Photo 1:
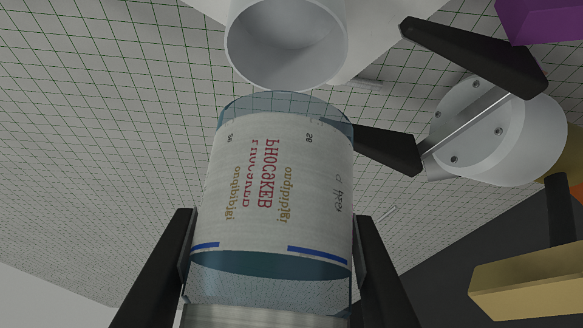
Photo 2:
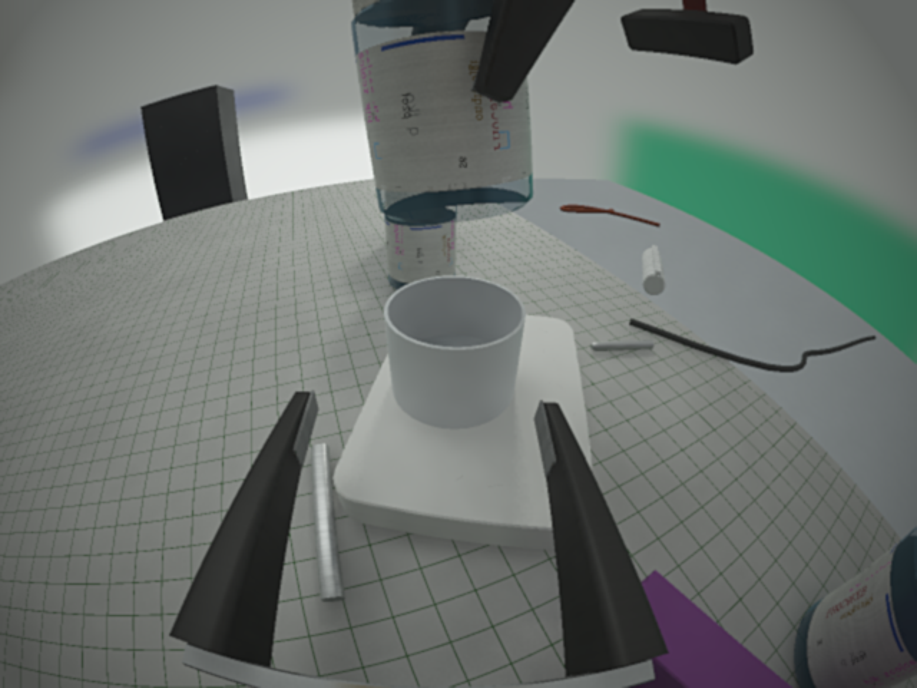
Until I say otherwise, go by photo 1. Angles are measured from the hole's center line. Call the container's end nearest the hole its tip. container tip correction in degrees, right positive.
-4
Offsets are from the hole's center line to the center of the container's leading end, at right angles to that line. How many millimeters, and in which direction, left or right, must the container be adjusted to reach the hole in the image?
1.2 mm, left
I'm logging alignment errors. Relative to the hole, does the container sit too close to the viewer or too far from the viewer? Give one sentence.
It sits too far from the viewer.
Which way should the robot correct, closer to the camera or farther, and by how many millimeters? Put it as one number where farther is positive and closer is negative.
-1.0 mm
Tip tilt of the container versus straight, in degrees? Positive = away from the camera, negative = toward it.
-5°
